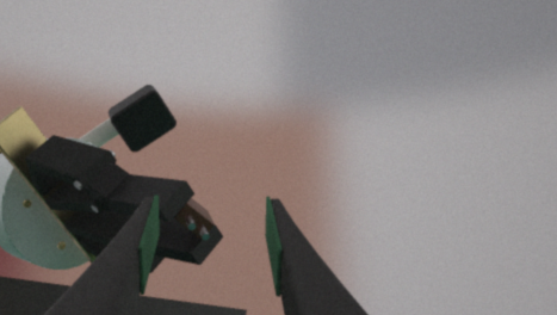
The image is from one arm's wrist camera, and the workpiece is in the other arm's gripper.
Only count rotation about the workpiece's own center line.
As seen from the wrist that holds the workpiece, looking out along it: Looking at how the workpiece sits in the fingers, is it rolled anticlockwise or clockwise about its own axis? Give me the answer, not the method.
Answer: Clockwise

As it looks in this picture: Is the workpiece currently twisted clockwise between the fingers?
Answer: No

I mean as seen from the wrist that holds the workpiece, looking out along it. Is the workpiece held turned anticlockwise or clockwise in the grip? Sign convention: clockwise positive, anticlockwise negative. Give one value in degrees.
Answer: 16

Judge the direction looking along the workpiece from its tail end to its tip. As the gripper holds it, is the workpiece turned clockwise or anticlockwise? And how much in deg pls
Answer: Clockwise, 16 degrees
